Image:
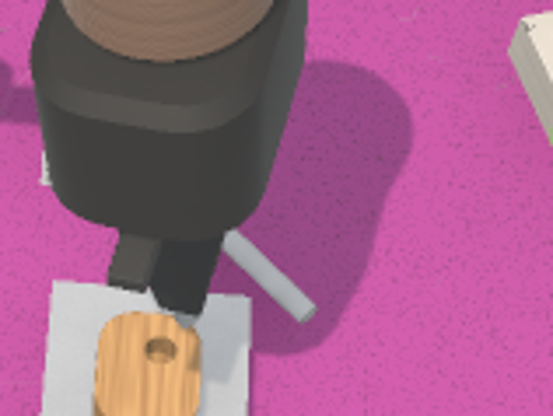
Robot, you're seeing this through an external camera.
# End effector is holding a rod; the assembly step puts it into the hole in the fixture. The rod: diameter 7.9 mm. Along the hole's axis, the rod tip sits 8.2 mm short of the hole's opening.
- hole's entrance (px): (160, 350)
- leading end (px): (185, 322)
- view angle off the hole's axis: 30°
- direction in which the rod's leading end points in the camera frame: [0.04, 0.43, 0.90]
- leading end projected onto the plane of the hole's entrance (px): (182, 335)

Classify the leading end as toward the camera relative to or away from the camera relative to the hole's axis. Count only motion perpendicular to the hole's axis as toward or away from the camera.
away

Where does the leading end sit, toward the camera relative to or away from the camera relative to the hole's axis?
away

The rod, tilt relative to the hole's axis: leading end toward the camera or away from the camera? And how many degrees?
Can't tell exactly from this view: somewhere between 9° toward and 57° away. A closer look or another angle would help.

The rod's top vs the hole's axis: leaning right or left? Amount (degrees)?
Unclear from this view: somewhere between 25° left and 40° right. A closer look or another angle would help.
